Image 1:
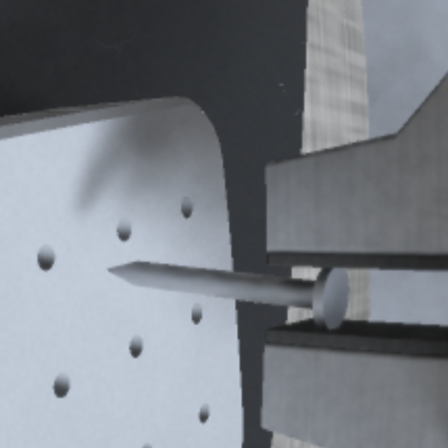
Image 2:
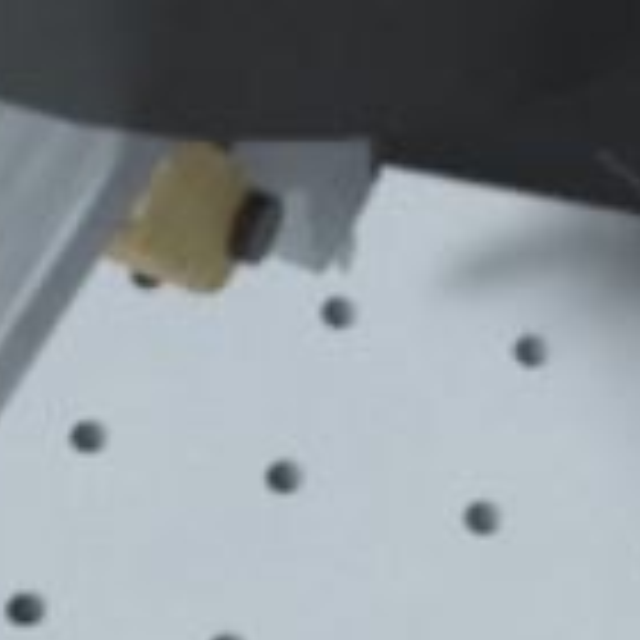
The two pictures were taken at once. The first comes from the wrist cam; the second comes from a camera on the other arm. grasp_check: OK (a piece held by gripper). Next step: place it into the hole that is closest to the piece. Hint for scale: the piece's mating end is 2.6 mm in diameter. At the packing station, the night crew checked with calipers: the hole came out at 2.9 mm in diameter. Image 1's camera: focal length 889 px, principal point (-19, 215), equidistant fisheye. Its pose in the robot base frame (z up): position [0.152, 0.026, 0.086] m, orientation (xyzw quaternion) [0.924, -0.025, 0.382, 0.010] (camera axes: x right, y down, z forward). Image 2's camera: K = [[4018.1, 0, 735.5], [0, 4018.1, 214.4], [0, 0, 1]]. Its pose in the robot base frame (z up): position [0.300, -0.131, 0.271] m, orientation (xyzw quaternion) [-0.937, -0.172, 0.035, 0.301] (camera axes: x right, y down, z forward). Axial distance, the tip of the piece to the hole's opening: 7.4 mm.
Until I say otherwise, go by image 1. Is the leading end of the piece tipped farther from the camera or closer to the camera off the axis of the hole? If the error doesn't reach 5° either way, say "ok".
ok
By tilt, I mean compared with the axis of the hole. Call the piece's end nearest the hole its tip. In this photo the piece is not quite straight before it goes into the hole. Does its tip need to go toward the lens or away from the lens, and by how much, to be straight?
Toward the lens, 2°
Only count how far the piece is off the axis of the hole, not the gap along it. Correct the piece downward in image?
No
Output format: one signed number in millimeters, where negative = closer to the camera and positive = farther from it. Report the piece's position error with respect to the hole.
1.4
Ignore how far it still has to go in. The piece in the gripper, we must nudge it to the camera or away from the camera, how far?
To the camera, 1.4 mm.
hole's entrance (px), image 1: (46, 257)
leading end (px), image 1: (108, 269)
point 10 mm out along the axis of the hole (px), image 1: (120, 260)
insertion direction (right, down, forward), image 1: [-0.71, 0.00, 0.71]
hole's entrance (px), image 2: (339, 312)
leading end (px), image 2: (344, 272)
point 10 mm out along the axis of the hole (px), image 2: (333, 234)
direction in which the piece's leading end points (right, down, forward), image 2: [0.03, 0.55, 0.84]
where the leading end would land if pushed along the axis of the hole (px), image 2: (349, 329)
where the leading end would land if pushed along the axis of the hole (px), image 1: (54, 267)
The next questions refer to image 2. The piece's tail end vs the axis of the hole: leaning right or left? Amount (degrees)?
Hard to tell from this view: somewhere between 25° left and 2° right. I'd look again from closer, or from another side.
